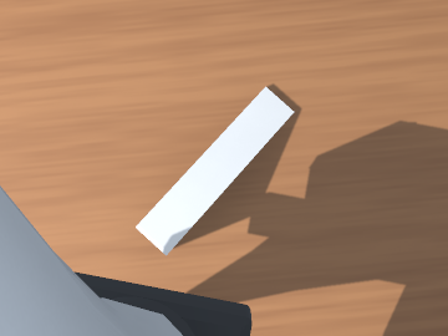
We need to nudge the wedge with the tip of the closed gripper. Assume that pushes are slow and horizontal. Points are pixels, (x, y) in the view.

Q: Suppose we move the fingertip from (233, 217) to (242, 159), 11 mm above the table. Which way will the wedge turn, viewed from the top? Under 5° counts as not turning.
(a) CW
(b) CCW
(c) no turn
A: b
